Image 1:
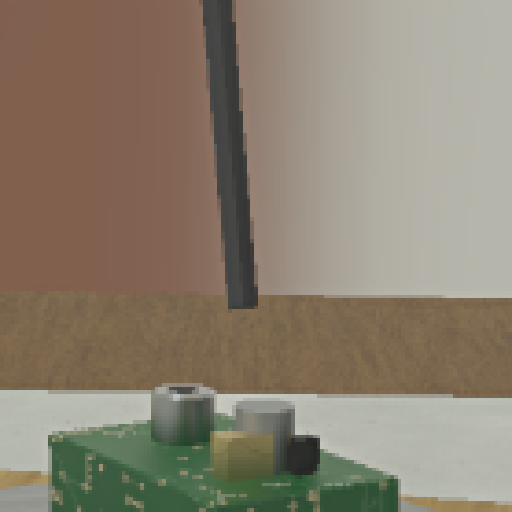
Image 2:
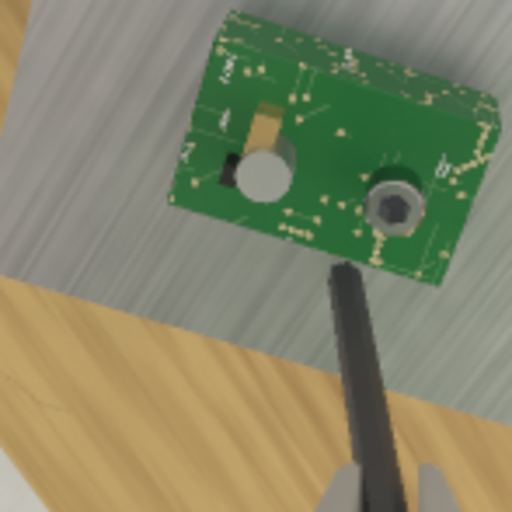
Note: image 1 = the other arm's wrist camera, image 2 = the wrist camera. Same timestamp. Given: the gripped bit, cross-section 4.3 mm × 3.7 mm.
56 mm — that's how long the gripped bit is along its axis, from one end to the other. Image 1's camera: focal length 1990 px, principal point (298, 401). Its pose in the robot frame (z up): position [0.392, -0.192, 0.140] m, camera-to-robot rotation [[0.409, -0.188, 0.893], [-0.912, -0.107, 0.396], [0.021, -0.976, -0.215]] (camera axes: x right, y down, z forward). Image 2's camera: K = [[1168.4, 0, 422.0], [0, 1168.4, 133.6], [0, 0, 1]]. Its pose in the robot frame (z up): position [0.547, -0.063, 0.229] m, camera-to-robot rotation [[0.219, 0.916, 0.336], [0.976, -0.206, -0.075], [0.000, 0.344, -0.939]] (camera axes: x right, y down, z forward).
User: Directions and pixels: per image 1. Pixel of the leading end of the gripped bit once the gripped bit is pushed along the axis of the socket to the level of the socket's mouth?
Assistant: (242, 391)
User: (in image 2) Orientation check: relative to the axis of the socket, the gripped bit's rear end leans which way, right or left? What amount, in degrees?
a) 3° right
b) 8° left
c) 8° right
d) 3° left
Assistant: c
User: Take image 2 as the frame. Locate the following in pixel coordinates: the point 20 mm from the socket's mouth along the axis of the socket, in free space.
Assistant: (390, 279)
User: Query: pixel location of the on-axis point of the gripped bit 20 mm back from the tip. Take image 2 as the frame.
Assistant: (358, 361)
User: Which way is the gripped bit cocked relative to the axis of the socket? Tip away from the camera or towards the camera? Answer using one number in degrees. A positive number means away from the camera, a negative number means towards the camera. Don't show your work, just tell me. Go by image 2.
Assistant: 0
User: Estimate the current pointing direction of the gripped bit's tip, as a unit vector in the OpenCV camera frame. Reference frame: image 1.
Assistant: [0.08, 0.99, 0.12]
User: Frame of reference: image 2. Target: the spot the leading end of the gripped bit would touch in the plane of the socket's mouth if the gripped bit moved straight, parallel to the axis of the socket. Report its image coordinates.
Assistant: (349, 238)
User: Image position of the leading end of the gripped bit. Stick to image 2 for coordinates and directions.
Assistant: (344, 274)
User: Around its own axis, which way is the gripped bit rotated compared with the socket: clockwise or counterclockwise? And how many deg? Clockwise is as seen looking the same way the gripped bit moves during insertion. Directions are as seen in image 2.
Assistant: Unclear from this view: probably between 4° clockwise and 24° counterclockwise. A closer look or another angle would help.
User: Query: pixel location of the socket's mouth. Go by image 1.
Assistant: (183, 390)
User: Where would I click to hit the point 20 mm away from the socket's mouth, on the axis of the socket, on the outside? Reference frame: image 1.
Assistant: (184, 230)
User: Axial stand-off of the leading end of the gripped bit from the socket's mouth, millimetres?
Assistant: 10.5 mm
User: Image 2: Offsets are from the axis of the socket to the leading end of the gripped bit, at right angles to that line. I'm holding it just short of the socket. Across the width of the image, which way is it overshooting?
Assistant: To the left.
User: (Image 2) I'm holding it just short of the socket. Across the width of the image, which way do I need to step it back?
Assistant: To the right.
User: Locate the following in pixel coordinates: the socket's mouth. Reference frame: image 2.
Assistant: (393, 209)
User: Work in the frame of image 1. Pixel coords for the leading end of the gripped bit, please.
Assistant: (243, 308)
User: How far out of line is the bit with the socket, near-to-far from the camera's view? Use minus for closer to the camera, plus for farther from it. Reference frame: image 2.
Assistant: +4.8 mm
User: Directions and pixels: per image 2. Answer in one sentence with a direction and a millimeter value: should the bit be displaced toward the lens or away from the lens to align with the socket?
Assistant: It should be displaced 4.8 mm toward the lens.
